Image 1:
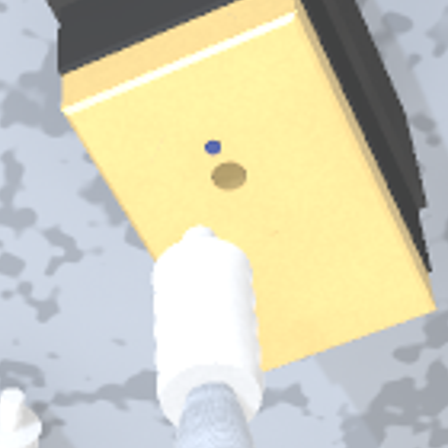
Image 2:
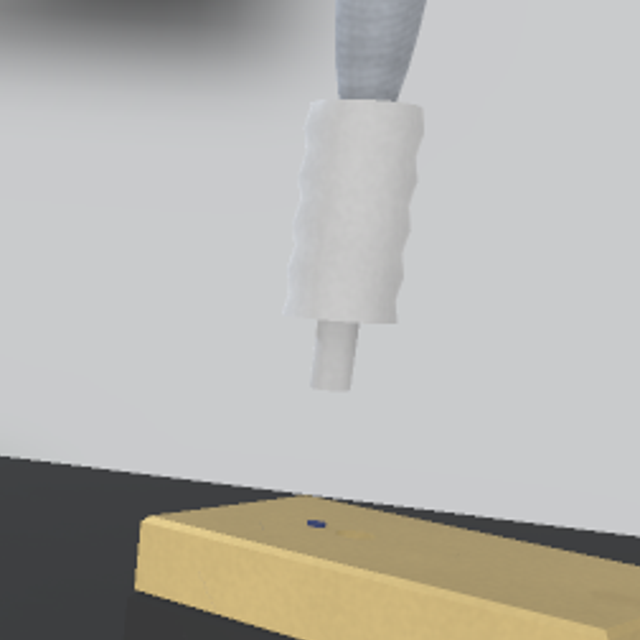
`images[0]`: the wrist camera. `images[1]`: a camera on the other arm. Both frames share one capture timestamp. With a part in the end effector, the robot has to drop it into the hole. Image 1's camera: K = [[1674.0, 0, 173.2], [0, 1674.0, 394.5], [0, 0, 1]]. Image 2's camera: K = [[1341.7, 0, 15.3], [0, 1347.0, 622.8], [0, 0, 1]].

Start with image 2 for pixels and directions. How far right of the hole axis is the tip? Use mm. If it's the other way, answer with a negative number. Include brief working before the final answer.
Tip at [329, 389], hole at [356, 534]
Gap along the axis ≈ 15.0 mm
Pushed straight in, it lands at [311, 531]
Its miss has a component of 45.1 px left
Scale that way ≈ 9.61 px/mm
Offset = 45.1 / 9.61 = 4.7 mm
So: -4.7

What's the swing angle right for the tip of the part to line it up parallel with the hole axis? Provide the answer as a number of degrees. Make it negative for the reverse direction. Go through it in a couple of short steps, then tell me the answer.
Tip at [329, 389]
30 mm back along its center line: [370, 78]
If it were straight, that would be at [370, 78]
The difference has a component of 0.0 px left
At about 10.5 px/mm, that's 0.0 / 10.5 = 0.0 mm
Its rear end leans asin(0.0 / 30) = 0° that way
So: 0
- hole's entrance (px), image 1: [229, 176]
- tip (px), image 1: [199, 239]
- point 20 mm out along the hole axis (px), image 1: [239, 277]
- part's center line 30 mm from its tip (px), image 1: [212, 416]
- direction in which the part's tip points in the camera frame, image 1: [-0.03, -0.69, 0.73]
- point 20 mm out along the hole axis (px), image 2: [382, 343]
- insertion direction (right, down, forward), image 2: [-0.07, 0.96, 0.27]
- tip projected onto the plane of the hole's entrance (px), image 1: [194, 165]
